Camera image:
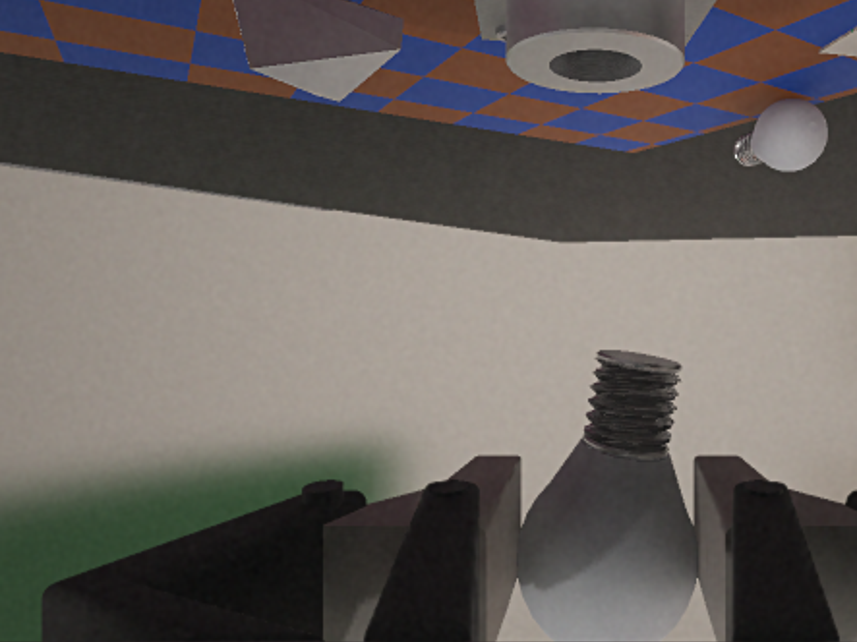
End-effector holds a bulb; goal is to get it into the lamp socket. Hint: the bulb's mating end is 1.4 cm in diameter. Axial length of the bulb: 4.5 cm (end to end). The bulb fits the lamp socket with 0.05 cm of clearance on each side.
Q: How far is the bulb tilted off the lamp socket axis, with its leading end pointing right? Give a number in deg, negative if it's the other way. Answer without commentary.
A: 9
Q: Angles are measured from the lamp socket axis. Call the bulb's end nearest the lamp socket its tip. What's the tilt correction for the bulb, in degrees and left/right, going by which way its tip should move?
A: 9° left
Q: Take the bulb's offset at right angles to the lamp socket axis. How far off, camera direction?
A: 3.8 mm too close to the camera.
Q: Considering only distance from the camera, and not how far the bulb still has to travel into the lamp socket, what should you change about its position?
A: Move it farther from the camera
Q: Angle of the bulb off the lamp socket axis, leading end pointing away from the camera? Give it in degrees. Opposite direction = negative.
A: 0
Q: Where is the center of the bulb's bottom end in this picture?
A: (639, 357)
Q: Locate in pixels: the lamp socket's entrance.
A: (595, 66)
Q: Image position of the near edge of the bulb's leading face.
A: (641, 362)
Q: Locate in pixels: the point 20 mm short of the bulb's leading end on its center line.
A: (618, 484)
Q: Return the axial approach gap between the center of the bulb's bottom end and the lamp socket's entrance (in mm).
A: 46.6
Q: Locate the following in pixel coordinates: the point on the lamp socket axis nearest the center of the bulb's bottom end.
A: (595, 354)
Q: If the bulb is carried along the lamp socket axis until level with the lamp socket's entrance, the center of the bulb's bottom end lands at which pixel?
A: (639, 58)
